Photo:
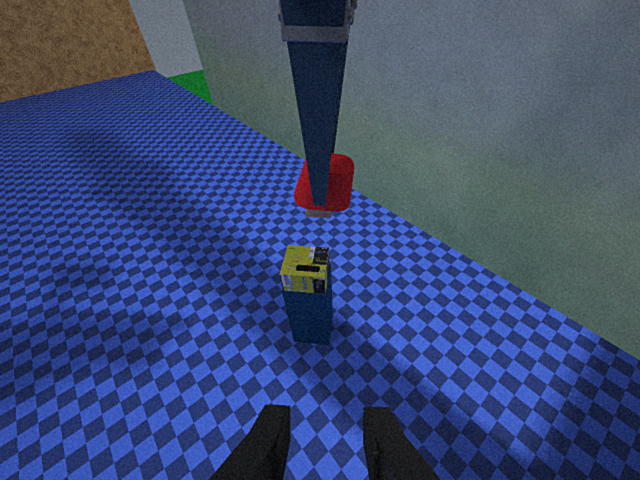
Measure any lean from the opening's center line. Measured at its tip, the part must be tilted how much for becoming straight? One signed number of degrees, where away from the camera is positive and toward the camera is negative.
-11°

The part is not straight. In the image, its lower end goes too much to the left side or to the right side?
left

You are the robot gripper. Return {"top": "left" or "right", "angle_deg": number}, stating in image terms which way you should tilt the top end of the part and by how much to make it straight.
{"top": "left", "angle_deg": 11}

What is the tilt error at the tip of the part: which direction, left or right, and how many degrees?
Left, 11°

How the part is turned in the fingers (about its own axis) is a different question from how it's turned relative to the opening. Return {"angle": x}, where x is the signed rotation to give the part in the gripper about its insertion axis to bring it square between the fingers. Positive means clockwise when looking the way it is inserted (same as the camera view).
{"angle": 11}

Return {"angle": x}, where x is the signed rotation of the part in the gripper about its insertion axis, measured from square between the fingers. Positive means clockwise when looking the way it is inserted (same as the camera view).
{"angle": -11}

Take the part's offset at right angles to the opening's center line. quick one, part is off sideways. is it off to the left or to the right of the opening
to the right

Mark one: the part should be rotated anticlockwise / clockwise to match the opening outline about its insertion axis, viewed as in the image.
clockwise

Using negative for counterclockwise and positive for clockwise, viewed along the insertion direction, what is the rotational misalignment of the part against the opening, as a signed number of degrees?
-10°
